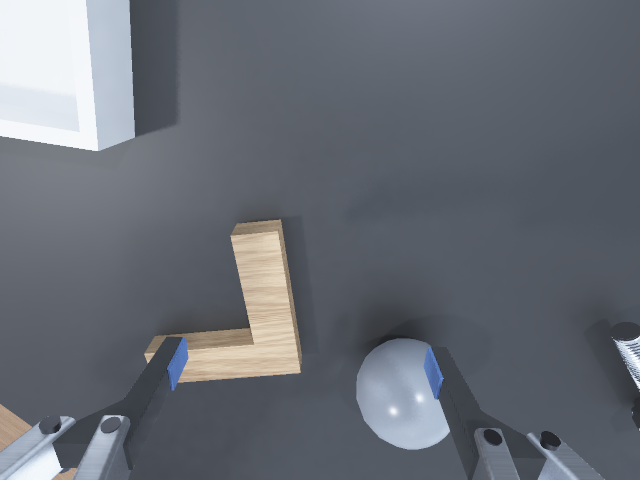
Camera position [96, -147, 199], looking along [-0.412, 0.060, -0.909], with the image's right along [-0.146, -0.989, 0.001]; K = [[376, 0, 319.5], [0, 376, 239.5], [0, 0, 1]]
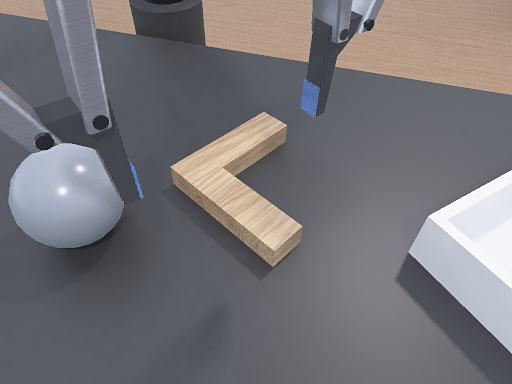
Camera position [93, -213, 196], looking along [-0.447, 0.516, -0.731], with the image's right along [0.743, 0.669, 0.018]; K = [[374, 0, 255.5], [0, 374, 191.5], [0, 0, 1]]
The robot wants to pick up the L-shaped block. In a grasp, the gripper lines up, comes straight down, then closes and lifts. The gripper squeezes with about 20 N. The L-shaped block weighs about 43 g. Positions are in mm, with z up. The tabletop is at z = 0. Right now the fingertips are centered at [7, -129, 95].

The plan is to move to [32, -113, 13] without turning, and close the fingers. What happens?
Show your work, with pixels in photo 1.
Open fingertips: [192, 207] and [352, 214]
Their height above the table: 13 mm
Way in: clear.
Between the pads: nothing. They close 5 mm to the side of it.
Answer: The fingers miss it, and close on air.
